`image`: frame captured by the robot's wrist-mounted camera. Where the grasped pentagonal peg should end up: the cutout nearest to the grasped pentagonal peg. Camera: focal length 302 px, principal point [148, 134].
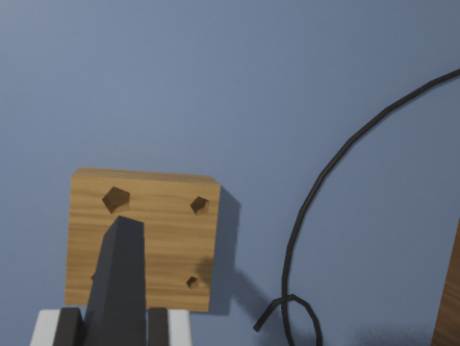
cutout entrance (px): [117, 200]
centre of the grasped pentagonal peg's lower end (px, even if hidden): [126, 233]
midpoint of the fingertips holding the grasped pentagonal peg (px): [115, 321]
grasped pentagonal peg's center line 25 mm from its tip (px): [123, 267]
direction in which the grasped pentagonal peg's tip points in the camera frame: [-0.03, -0.18, 0.98]
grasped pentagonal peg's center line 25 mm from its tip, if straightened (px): [123, 261]
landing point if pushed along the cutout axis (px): [129, 193]
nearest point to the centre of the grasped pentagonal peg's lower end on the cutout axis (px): [107, 243]
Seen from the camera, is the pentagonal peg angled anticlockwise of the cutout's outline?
Yes
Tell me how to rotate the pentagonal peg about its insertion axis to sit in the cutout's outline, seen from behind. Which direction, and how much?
Clockwise, 4.5 degrees
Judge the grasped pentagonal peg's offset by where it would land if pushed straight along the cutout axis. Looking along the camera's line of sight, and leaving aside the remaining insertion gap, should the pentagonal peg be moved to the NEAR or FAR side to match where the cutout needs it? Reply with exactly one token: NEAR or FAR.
FAR
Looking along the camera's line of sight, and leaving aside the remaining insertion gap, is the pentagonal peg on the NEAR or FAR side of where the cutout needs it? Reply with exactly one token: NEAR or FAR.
NEAR
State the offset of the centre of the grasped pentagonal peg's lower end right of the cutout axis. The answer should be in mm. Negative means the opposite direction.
7.7
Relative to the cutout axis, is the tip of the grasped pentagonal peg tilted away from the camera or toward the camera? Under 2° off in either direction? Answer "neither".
toward
